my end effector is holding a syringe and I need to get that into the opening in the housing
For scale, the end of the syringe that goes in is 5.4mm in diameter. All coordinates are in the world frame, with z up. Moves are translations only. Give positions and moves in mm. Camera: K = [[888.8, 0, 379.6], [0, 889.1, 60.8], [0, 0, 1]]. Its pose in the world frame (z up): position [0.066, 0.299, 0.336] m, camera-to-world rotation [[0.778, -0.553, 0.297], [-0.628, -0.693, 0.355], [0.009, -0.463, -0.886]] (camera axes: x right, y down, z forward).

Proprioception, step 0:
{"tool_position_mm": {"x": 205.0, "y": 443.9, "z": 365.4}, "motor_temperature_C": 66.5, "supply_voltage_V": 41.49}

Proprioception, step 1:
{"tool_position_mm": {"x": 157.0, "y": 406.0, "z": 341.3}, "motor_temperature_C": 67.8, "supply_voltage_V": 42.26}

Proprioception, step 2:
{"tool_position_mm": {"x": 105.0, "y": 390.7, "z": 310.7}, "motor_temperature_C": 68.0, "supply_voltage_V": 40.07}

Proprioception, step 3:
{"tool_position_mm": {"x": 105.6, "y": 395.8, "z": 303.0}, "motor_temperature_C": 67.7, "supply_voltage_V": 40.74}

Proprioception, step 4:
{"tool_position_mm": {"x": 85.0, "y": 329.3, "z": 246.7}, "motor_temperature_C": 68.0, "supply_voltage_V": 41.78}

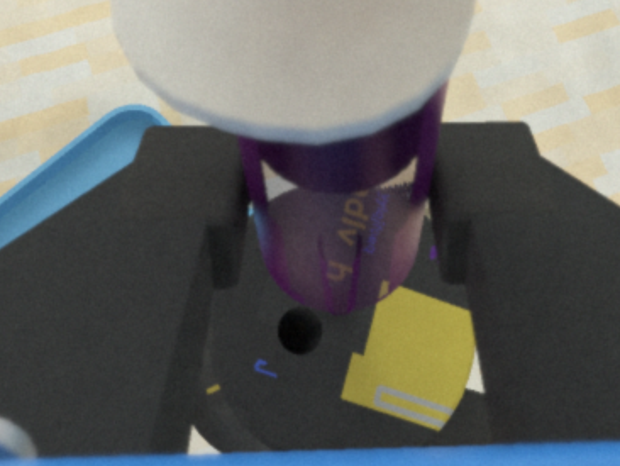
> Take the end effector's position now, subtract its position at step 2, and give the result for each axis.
{"x": -20.0, "y": -61.4, "z": -64.0}
